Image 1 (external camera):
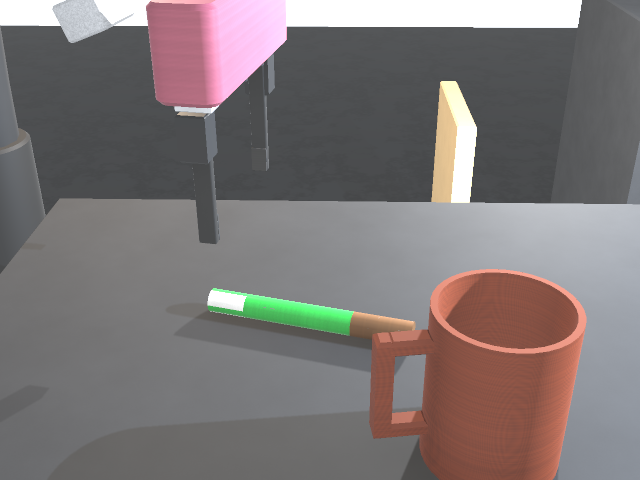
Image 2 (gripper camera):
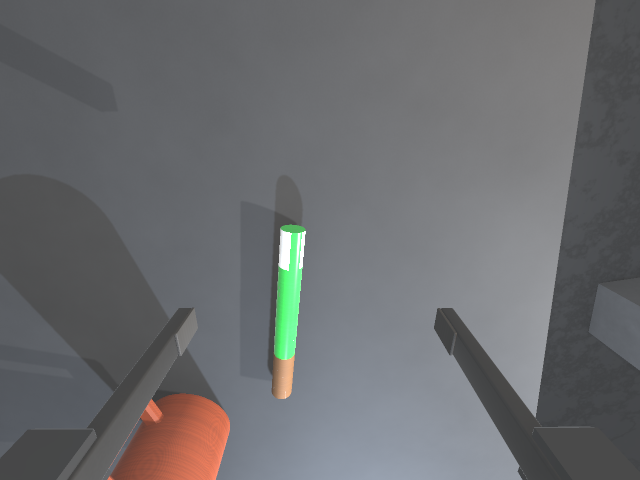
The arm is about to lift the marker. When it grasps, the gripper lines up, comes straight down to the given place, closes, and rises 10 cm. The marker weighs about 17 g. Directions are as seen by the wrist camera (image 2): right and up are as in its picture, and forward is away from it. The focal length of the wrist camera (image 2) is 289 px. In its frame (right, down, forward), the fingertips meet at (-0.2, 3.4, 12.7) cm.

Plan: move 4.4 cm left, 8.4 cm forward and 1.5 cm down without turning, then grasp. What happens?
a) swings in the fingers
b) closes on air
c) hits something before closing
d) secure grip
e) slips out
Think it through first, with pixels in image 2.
Open fingertips: (185, 307) and (329, 308)
Their height above the table: 0.5 cm
Way in: clear.
The fingers overlap it by 1.1 cm from their tips.
Width at the pads: 1.7 cm
Once gripped, the pads press on it about 5° from head-on.
Weight: about 17 g
Center of mass: (286, 319), 0.8 cm horizontally from the middle of where it's gripped
The pads can hold that.
Answer: d
